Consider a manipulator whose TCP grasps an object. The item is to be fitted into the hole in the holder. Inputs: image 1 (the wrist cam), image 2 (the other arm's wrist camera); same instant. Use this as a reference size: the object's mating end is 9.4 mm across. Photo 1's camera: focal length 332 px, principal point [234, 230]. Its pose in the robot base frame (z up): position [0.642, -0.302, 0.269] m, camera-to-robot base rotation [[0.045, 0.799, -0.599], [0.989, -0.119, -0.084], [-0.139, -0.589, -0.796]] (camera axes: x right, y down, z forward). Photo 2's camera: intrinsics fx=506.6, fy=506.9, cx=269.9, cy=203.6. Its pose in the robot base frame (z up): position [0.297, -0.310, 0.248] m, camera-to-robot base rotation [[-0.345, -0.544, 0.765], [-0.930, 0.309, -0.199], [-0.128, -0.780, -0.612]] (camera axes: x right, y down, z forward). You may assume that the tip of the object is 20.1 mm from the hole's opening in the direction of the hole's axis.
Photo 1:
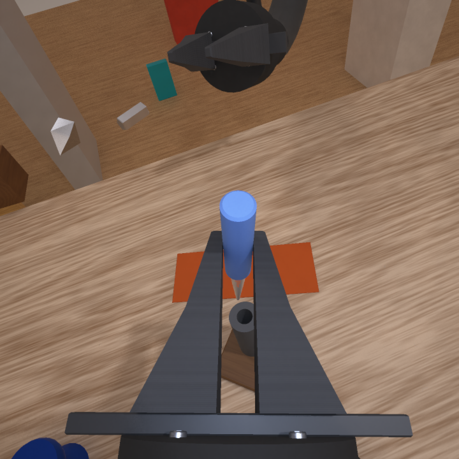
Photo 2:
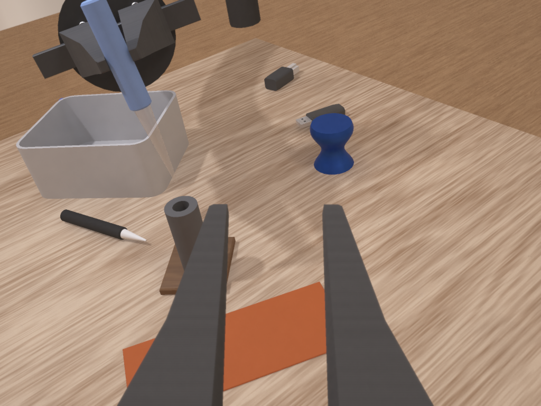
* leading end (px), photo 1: [237, 298]
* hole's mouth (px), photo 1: [244, 316]
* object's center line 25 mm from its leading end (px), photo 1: [238, 285]
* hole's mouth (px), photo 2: [180, 206]
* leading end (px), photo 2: [176, 182]
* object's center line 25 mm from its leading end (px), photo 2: [159, 145]
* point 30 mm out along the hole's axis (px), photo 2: [168, 166]
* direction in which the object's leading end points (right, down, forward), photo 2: [0.29, 0.81, 0.52]
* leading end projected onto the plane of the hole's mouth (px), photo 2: [184, 208]
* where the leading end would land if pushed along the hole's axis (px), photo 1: [241, 311]
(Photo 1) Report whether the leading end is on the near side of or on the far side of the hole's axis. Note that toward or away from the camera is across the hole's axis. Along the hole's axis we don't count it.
far side
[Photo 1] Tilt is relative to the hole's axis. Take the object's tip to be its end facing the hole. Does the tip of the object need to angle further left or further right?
Further right
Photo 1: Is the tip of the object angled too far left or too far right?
Too far left
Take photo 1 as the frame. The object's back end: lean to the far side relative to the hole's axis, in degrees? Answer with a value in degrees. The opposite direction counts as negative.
-10
